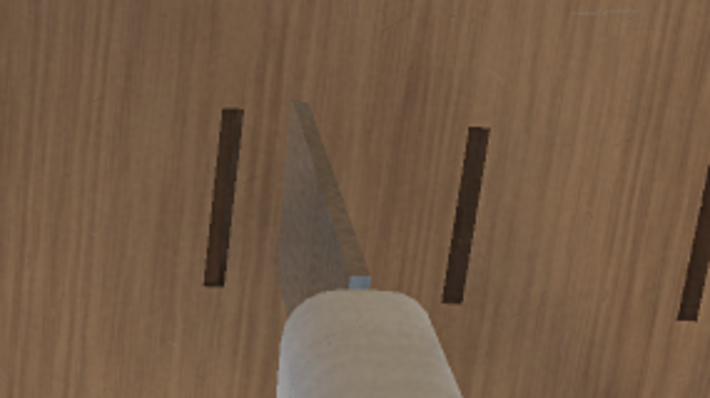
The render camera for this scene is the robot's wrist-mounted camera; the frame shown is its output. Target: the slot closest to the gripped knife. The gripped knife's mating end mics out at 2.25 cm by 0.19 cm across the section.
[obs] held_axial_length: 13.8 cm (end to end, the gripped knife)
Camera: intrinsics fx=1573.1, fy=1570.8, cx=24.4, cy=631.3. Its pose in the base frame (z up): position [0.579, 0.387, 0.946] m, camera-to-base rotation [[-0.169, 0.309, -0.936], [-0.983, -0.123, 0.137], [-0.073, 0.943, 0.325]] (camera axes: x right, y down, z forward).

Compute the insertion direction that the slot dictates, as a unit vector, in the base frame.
[-0.98, 0.19, 0.00]
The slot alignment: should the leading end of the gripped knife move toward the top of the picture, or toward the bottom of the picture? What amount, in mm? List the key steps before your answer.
Leading end at (287, 174), slot at (223, 199)
Gap along the axis ≈ 6.0 mm
Pushed straight in, it lands at (280, 172)
Its miss has a component of 27.2 px toward the top of the picture
Scale that way ≈ 7.66 px/mm
Offset = 27.2 / 7.66 = 3.6 mm
Answer: Down, 3.6 mm
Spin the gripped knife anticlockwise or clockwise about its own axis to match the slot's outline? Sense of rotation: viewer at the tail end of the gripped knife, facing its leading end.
Clockwise
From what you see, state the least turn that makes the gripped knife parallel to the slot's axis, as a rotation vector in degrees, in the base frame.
[3, 14, -3]
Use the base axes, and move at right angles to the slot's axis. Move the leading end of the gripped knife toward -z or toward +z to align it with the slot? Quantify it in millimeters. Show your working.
Move to the right ≈ -7.5 mm, along [-0.19, -0.98, -0.07]
Move toward the bottom of the picture ≈ 3.6 mm, along [-0.01, -0.07, 1.00]
z: -7.5 × -0.07 + 3.6 × 1.0 = 4.1 mm
Answer: +z, 4.1 mm
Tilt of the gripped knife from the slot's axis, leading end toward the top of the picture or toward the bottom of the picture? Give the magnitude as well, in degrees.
Up, 14°
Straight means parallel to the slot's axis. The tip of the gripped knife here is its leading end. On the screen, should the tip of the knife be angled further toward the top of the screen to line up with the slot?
No
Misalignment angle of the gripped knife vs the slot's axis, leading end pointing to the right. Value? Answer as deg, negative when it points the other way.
4
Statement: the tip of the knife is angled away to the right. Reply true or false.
true
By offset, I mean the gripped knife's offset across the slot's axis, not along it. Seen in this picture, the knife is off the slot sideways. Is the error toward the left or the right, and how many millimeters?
Toward the right, 7.5 mm
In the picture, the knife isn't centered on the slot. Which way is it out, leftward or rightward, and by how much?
Rightward, 7.5 mm
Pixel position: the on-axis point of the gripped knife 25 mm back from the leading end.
(305, 237)
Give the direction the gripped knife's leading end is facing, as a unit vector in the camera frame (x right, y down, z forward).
[0.06, -0.54, 0.84]
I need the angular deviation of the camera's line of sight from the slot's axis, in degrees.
9°
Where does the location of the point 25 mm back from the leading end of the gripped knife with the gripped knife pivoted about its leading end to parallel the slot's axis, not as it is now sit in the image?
(325, 185)
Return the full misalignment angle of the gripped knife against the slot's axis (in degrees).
15°
